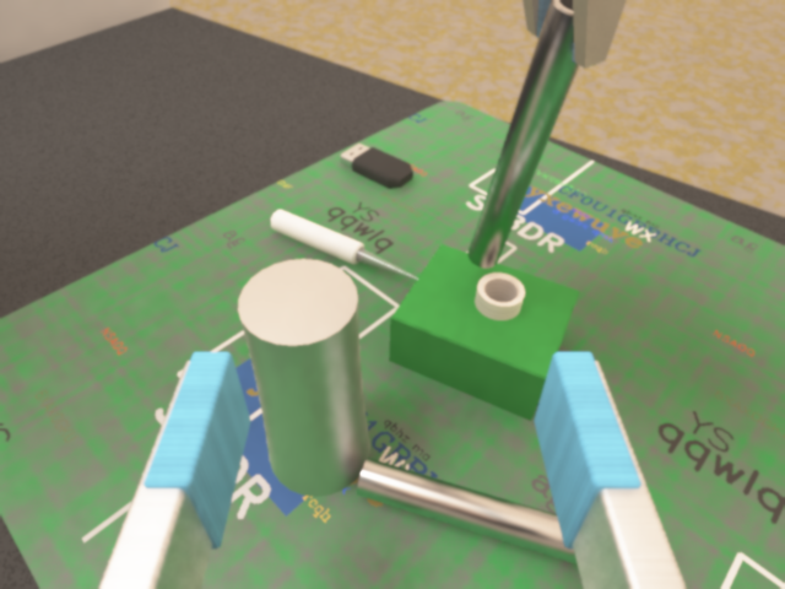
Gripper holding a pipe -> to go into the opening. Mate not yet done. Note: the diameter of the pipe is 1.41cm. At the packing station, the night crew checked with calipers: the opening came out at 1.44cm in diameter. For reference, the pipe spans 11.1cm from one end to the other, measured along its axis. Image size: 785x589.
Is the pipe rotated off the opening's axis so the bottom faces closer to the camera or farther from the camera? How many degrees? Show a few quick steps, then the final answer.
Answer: Bottom at (483, 255)
50 mm back along its center line: (514, 170)
If it were straight, that would be at (503, 156)
The difference has a component of 10.5 px closer to the camera
At about 1.45 px/mm, that's 10.5 / 1.45 = 7.2 mm
Its tail end leans asin(7.2 / 50) = 8° that way, so its bottom points farther from the camera
Final answer: farther, 8°
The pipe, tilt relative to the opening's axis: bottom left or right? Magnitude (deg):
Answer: left, 6°
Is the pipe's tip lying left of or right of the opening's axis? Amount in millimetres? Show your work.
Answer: Bottom at (483, 255), opening at (501, 289)
Gap along the axis ≈ 4.9 mm
Pushed straight in, it lands at (481, 263)
Its miss has a component of 24.6 px left
Scale that way ≈ 2.31 px/mm
Offset = 24.6 / 2.31 = 10.6 mm
Final answer: left, 10.6 mm
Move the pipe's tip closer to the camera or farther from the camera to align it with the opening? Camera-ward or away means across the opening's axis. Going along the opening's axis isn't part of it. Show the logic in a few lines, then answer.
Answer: Bottom at (483, 255), opening at (501, 289)
Gap along the axis ≈ 4.9 mm
Pushed straight in, it lands at (481, 263)
Its miss has a component of 21.0 px farther from the camera
Scale that way ≈ 1.55 px/mm
Offset = 21.0 / 1.55 = 13.5 mm
Final answer: closer
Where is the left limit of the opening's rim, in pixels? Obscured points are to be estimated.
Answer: (484, 285)
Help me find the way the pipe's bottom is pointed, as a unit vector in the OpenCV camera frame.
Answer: [-0.09, 0.56, 0.82]
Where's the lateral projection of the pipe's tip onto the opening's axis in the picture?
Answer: (503, 281)
